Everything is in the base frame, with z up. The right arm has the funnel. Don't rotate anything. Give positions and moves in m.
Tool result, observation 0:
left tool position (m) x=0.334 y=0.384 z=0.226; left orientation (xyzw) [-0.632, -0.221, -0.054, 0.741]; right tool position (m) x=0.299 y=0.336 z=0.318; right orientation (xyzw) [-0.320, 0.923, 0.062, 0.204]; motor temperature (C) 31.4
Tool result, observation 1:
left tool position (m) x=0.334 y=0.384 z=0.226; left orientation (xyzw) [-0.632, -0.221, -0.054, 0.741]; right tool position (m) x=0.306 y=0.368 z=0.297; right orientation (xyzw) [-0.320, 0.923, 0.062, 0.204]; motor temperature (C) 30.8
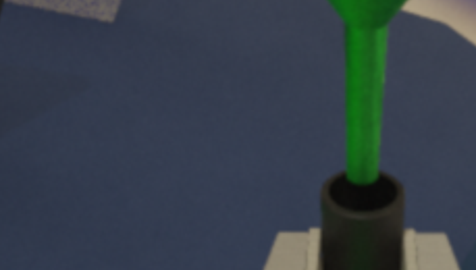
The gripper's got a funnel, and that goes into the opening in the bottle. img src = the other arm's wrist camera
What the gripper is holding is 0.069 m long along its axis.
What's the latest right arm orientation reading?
[-0.320, 0.923, 0.062, 0.204]

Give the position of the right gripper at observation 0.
x=0.299 y=0.336 z=0.318

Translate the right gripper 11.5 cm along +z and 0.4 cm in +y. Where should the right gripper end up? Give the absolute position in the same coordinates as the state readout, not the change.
x=0.306 y=0.372 z=0.412
